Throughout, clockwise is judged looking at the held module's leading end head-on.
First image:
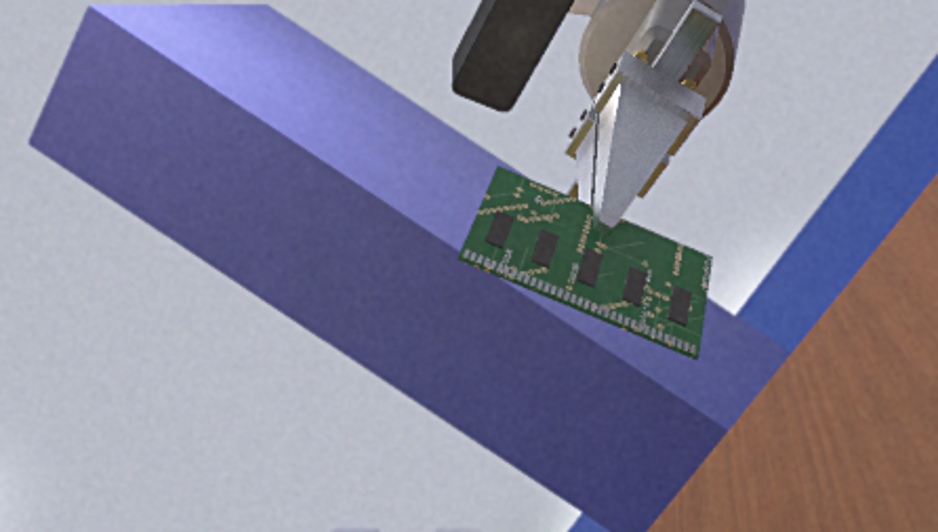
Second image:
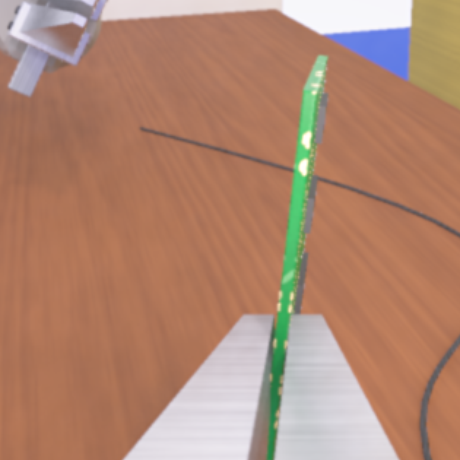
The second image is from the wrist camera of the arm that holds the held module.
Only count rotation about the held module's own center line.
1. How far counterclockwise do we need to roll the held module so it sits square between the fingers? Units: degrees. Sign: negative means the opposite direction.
-7.1
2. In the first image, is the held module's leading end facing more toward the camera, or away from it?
Toward
